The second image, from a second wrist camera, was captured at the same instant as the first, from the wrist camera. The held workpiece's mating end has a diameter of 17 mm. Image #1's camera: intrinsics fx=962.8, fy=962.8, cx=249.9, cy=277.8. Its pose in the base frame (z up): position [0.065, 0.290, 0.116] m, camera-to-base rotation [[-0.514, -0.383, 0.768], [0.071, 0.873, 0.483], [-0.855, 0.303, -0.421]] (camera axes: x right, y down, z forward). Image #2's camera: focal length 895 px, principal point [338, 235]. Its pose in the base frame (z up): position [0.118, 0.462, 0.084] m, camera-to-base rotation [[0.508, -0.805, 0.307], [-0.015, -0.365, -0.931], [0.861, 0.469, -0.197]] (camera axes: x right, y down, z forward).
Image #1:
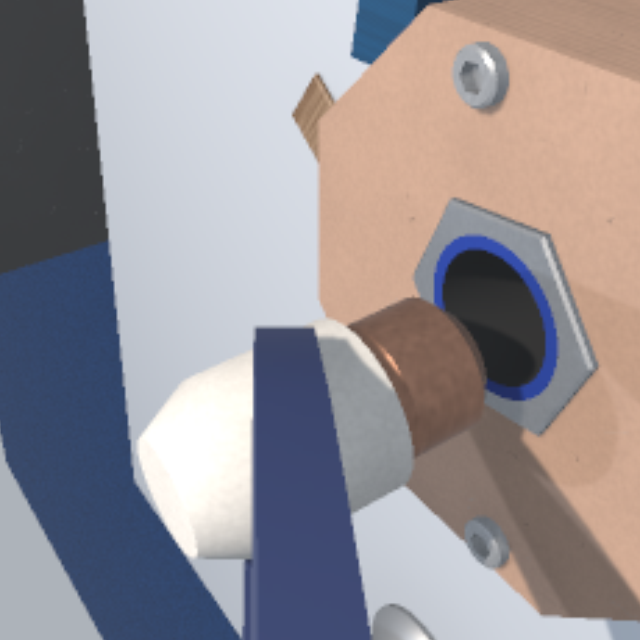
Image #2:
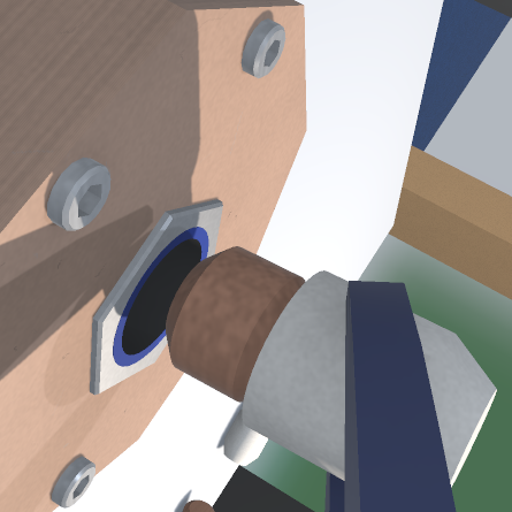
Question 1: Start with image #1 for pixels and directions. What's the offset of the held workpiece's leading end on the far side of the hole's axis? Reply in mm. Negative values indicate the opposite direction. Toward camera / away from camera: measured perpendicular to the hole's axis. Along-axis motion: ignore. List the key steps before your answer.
Image #1: leading end at [452, 355], hole at [491, 318]
Image #2: leading end at [193, 299], hole at [163, 296]
Let g be the gap along the axis, d the offset away from image #1's camera, and s the offset downward in image #1
s ≈ 2.1 mm
In image #1 it looks 5.9 mm out along the axis: 0.8 g + 0.6 d - 0.01 s = 5.9
In image #2 it looks 3.4 mm out along the axis: 0.95 g - 0.17 d - 0.28 s = 3.4
Solving: g = 4.8 mm, d = 3.4 mm
Final answer: 3.4
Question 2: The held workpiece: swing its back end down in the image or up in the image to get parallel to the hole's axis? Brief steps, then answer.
Leading end at [452, 355]
30 mm back along its center line: [234, 463]
If it were straight, that would be at [236, 450]
The difference has a component of 12.2 px down in the image
At about 9.46 px/mm, that's 12.2 / 9.46 = 1.3 mm
Its back end leans asin(1.3 / 30) = 2° that way, so its leading end points up in the image
Final answer: up
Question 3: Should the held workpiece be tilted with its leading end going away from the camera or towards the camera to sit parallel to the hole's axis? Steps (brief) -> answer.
Leading end at [452, 355]
30 mm back along its center line: [234, 463]
If it were straight, that would be at [236, 450]
The difference has a component of 7.6 px away from the camera
At about 3.24 px/mm, that's 7.6 / 3.24 = 2.3 mm
Its back end leans asin(2.3 / 30) = 4° that way, so its leading end points towards the camera
Final answer: away
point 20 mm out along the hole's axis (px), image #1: [354, 376]
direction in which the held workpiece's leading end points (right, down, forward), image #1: [0.86, -0.36, 0.36]
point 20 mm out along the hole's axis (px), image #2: [293, 373]
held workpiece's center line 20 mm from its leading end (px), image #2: [332, 371]
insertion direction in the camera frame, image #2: [-0.86, -0.47, 0.20]
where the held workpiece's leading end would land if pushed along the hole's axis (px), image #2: [162, 280]
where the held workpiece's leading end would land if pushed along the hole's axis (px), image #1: [483, 341]
